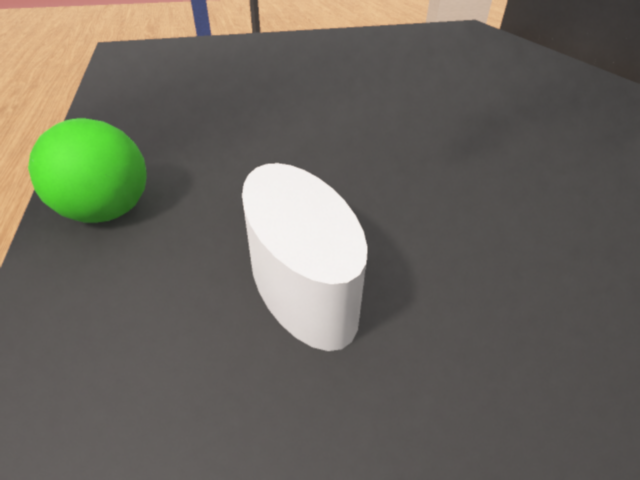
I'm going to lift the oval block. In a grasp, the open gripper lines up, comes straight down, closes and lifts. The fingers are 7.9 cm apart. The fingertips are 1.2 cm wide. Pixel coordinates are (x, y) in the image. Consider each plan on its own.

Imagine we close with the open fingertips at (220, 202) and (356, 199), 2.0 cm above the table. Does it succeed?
No.

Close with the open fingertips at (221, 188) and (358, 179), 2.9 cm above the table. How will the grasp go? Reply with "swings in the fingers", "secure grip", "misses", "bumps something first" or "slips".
slips

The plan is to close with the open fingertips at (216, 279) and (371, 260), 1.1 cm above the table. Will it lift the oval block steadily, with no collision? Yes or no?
Yes

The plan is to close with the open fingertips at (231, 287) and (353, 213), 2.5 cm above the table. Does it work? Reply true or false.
true

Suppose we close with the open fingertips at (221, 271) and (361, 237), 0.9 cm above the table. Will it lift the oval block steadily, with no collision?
Yes

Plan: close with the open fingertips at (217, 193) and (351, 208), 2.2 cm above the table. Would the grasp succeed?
No.

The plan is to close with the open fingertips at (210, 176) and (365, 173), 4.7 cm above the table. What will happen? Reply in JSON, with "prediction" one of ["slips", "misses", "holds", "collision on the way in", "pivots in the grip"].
{"prediction": "misses"}

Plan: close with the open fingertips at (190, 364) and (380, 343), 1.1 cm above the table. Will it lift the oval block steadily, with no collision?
No

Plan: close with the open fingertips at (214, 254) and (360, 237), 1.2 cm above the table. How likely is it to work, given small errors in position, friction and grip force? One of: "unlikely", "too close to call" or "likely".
likely
